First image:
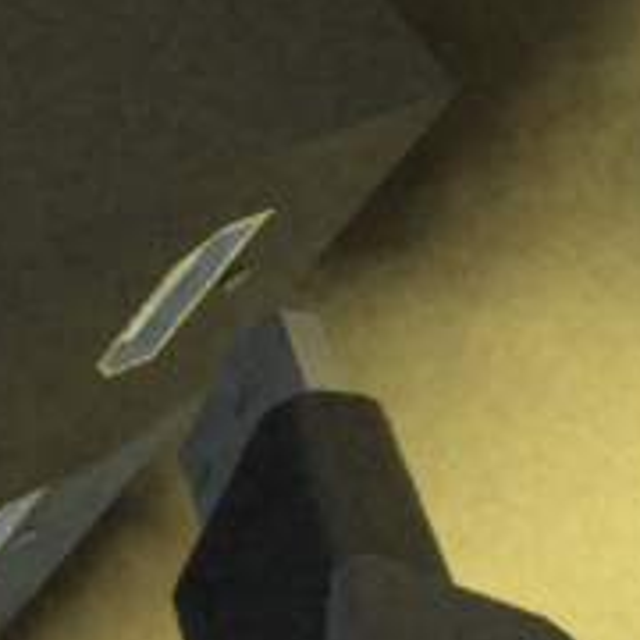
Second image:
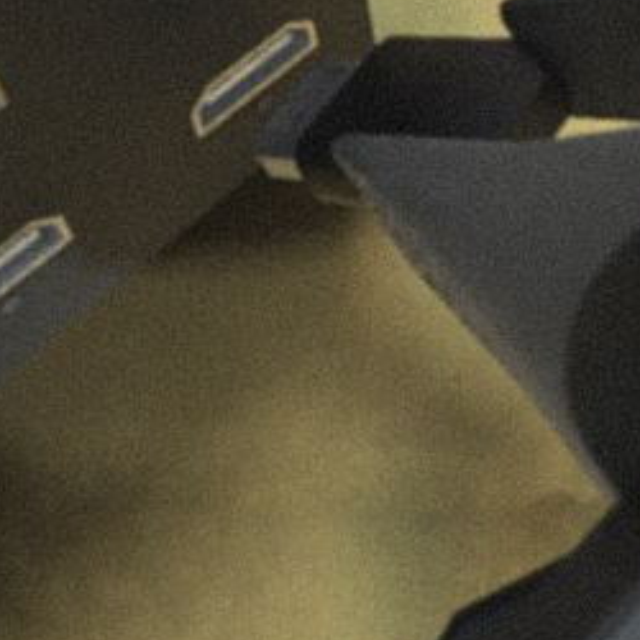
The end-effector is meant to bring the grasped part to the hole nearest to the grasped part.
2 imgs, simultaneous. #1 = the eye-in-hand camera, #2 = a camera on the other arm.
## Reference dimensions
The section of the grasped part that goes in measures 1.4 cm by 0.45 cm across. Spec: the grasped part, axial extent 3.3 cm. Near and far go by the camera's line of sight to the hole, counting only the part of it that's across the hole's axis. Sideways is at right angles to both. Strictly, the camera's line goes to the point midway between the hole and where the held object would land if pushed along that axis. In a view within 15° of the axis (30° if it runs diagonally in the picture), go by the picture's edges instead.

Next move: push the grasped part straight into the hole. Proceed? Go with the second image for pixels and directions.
Not yet. Swing the grasped part's back end 22° down in the image and 27° farther from the camera, pivoting on its tip. Then push it straight in.
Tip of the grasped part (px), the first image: [240, 394]
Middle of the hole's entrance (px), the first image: [173, 300]
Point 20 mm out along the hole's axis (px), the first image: [362, 566]
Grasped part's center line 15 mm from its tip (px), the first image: [302, 583]
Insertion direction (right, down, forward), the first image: [-0.61, -0.73, 0.33]
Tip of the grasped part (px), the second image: [300, 110]
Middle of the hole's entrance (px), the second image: [254, 72]
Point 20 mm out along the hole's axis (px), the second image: [380, 187]
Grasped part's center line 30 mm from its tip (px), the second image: [511, 126]
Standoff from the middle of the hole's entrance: 7.4 mm
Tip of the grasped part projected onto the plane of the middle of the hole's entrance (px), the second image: [255, 69]
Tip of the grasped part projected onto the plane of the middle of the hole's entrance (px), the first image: [172, 298]

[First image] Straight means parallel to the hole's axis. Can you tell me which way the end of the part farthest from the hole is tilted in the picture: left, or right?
Left

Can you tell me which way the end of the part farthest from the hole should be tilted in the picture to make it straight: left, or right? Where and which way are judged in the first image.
Right
